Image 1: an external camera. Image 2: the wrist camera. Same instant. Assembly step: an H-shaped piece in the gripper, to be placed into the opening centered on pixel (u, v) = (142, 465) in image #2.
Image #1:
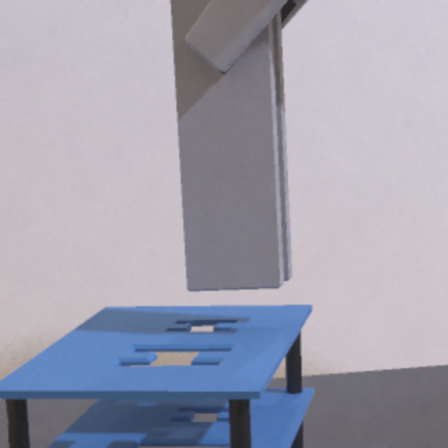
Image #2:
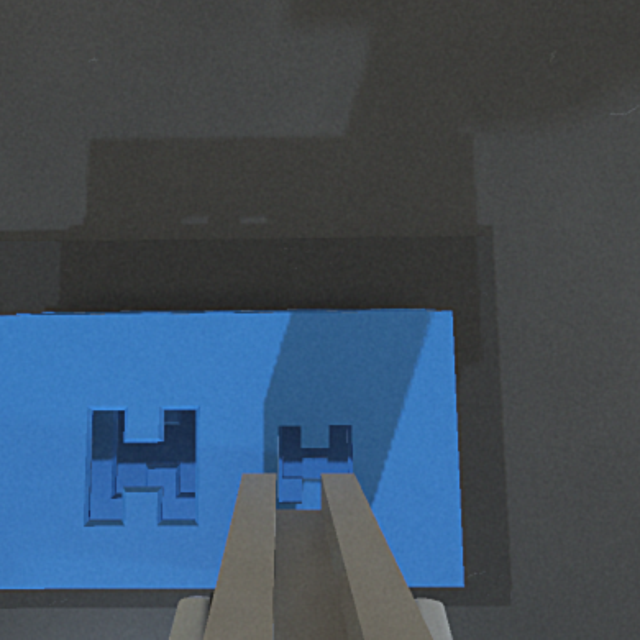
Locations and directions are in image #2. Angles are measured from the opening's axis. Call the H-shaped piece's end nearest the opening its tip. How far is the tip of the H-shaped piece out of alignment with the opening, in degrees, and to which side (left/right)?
2 degrees, left
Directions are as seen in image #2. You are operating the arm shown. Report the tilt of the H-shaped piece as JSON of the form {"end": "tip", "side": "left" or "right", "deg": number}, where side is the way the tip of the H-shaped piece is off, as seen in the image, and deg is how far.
{"end": "tip", "side": "left", "deg": 2}
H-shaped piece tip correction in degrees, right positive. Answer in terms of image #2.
2
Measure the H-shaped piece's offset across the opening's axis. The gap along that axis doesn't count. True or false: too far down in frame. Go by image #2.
True
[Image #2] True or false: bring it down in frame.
False
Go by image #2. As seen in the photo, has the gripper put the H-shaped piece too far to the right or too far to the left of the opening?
It has put it too far to the right.
